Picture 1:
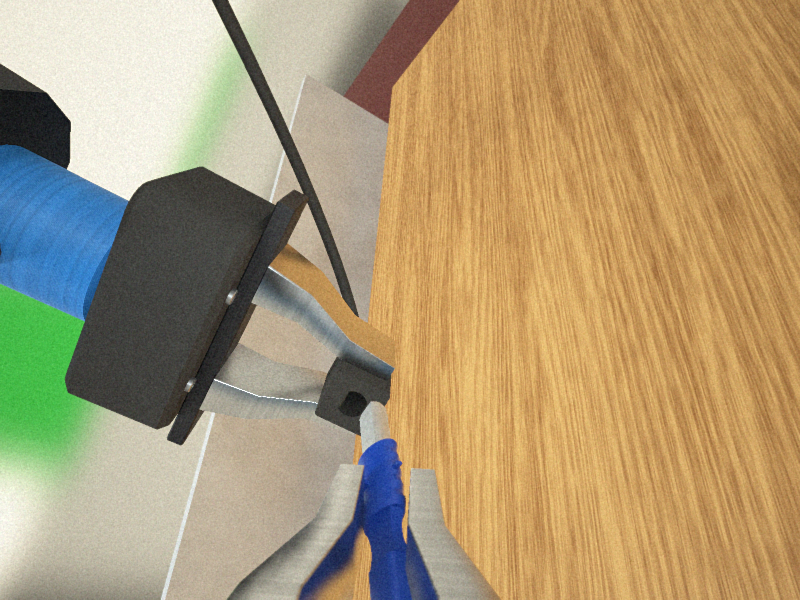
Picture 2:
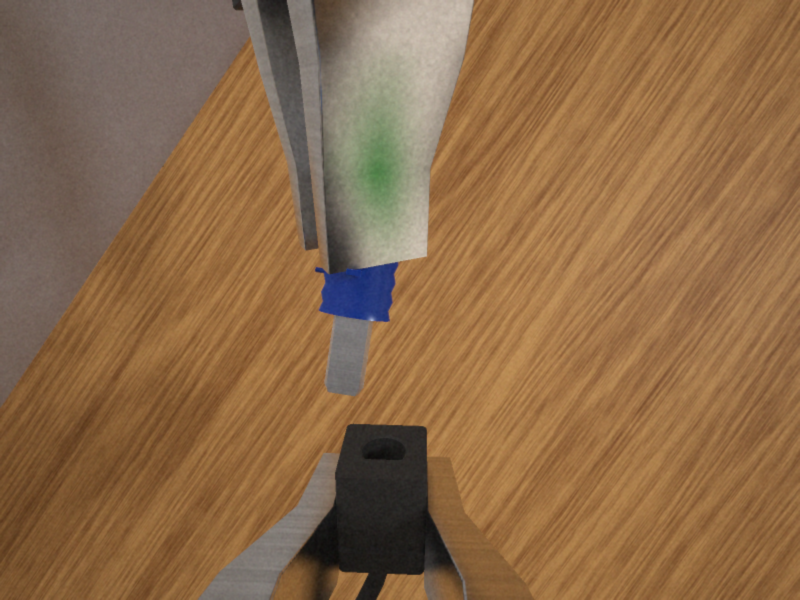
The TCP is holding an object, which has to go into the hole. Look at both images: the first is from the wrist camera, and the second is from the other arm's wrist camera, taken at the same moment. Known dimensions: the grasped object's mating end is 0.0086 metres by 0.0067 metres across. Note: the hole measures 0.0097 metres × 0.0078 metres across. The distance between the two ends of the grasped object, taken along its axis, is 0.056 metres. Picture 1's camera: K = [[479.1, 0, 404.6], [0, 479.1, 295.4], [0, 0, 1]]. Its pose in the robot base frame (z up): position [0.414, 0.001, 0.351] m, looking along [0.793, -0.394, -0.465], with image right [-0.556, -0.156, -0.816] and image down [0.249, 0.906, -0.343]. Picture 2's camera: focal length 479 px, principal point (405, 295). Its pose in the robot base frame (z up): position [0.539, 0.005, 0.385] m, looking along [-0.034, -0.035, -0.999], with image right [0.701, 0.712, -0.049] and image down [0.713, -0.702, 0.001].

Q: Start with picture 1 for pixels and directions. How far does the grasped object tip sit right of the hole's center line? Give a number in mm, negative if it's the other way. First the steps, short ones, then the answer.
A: Tip at (372, 409), hole at (352, 405)
Gap along the axis ≈ 12.2 mm
Pushed straight in, it lands at (374, 387)
Its miss has a component of 19.5 px right
Scale that way ≈ 3.09 px/mm
Offset = 19.5 / 3.09 = 6.3 mm
Final answer: +6.3
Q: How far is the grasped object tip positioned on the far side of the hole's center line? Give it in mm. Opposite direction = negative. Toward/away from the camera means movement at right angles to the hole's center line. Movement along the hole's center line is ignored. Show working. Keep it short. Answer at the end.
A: Picture 1: tip at (372, 409), hole at (352, 405)
Picture 2: tip at (342, 391), hole at (384, 449)
Let g be the gap along the axis, d the offset away from picture 1's camera, and s the offset to the right in picture 1
s ≈ 6.3 mm
In picture 1 it looks 0.3 mm out along the axis: 0.55 g + 0.83 d - 0.03 s = 0.3
In picture 2 it looks 12.2 mm out along the axis: 0.8 g + 0.16 d + 0.58 s = 12.2
Solving: g = 12.2 mm, d = -7.5 mm
Final answer: -7.5
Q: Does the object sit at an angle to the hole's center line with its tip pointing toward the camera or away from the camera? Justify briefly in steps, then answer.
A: If it were straight, the object would be seen about 34° from end-on
It's seen about 47° from end-on
Its rear end leans 47 - 34 = 13° away from the camera, so its tip points toward the camera
Final answer: toward
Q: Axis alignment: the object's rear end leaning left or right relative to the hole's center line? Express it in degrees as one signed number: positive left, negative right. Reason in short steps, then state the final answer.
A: Tip at (372, 409)
50 mm back along its center line: (391, 586)
If it were straight, that would be at (354, 552)
The difference has a component of 44.3 px right
At about 4.85 px/mm, that's 44.3 / 4.85 = 9.1 mm
Its rear end leans asin(9.1 / 50) = 10° that way, so its tip points left
Final answer: -10
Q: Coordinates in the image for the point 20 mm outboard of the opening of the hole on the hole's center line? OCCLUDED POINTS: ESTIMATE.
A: (344, 444)
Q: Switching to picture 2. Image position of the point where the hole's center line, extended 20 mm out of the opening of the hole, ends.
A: (383, 368)
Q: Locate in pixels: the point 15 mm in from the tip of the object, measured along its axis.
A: (352, 324)
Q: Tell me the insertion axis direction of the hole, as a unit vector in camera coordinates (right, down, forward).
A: [-0.01, 0.95, 0.32]
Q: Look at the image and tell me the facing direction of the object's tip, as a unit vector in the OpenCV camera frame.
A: [-0.15, 0.98, 0.09]
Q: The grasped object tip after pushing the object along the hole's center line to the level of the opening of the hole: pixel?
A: (344, 439)
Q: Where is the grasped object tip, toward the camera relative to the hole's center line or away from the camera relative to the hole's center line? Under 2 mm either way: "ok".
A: away
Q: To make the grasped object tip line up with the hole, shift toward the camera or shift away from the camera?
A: toward
